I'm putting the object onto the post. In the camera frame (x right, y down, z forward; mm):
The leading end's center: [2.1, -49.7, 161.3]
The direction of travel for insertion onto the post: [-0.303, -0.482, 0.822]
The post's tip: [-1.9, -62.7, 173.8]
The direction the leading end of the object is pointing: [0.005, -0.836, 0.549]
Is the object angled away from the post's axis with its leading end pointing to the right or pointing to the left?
right
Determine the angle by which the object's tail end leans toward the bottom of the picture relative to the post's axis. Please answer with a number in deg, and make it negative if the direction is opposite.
26
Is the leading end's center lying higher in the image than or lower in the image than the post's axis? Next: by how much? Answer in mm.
5 mm lower
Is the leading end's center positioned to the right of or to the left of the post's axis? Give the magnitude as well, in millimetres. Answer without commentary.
2 mm left
